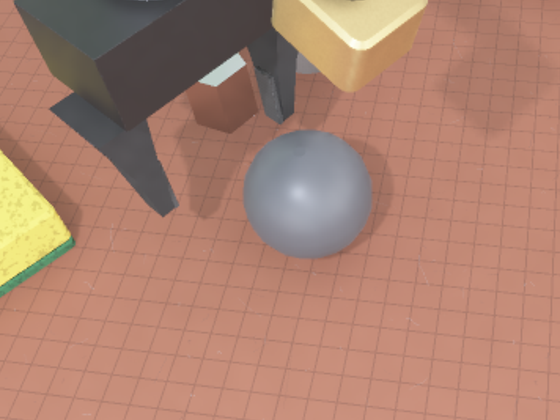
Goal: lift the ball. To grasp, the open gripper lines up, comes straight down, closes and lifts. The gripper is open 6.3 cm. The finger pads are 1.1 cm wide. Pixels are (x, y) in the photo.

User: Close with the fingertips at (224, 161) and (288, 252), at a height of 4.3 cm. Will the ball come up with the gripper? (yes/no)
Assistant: no
